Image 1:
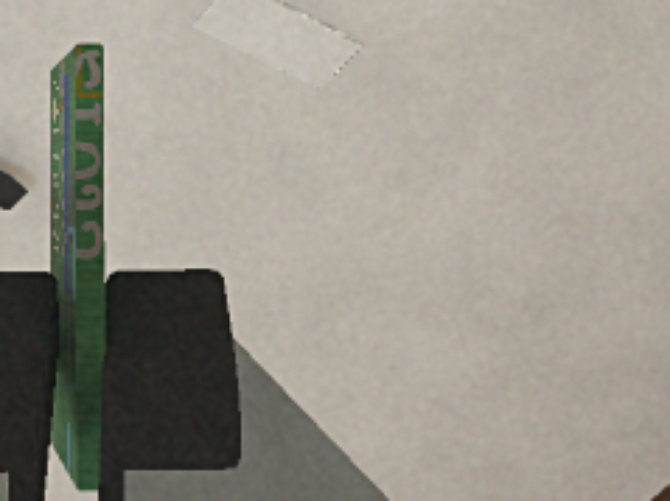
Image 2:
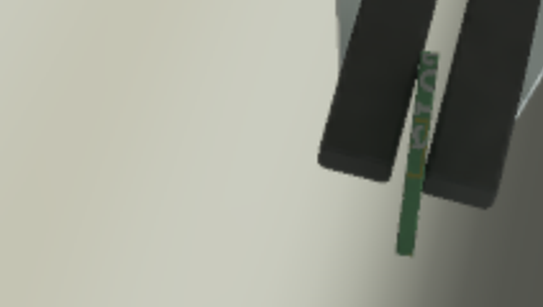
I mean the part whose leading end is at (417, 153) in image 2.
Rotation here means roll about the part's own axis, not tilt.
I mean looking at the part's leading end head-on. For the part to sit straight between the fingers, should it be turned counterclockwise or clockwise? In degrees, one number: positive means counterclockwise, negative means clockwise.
-7

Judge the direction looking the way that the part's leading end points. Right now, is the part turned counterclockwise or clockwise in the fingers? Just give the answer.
Clockwise

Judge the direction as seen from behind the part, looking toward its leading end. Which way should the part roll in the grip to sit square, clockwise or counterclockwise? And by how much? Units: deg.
Counterclockwise, 7°

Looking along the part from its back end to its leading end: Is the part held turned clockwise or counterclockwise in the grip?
Clockwise
